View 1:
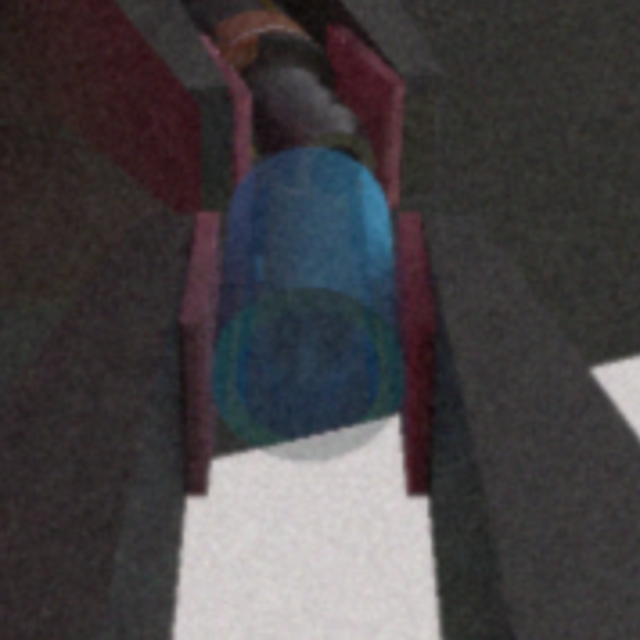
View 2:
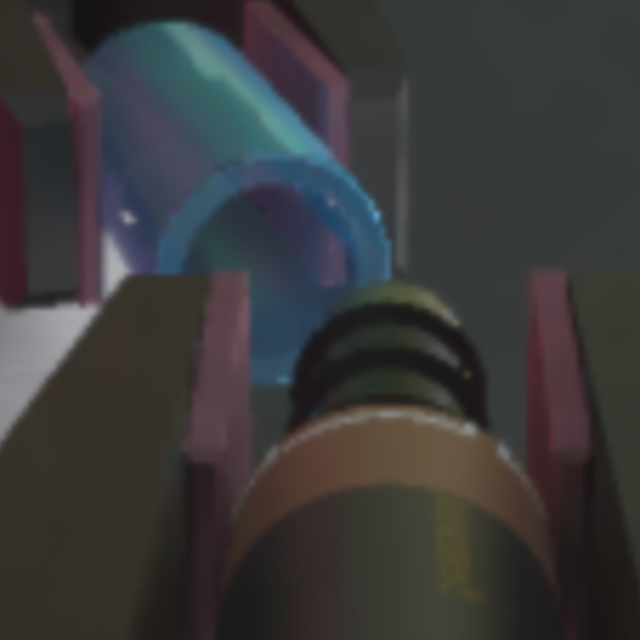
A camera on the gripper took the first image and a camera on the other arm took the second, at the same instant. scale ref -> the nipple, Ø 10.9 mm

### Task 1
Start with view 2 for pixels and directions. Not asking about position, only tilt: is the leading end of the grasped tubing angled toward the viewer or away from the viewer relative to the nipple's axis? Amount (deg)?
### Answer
Toward, 2°
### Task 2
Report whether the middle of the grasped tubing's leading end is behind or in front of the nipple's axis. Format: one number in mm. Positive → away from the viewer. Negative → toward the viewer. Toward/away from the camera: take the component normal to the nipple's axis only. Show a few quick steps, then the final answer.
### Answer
Leading end at (271, 272), nipple at (388, 352)
Gap along the axis ≈ 14.7 mm
Pushed straight on, it lands at (262, 364)
Its miss has a component of 19.1 px away from the viewer
Scale that way ≈ 16.27 px/mm
Offset = 19.1 / 16.27 = 1.2 mm
Answer: 1.2
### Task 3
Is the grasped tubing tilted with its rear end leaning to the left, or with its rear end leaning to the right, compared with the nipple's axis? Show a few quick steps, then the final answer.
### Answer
Leading end at (271, 272)
30 mm back along its center line: (171, 136)
If it were straight, that would be at (287, 123)
The difference has a component of 115.2 px to the left
At about 13.84 px/mm, that's 115.2 / 13.84 = 8.3 mm
Its rear end leans asin(8.3 / 30) = 16° that way, so its leading end points to the right
Answer: Left
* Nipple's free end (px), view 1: (336, 170)
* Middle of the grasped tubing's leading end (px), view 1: (308, 221)
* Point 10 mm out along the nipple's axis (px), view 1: (365, 205)
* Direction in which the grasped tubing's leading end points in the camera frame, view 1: [-0.02, -0.46, 0.89]
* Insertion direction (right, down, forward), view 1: [-0.30, -0.46, 0.83]
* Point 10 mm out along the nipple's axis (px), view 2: (388, 288)
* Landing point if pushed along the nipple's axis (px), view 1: (268, 168)
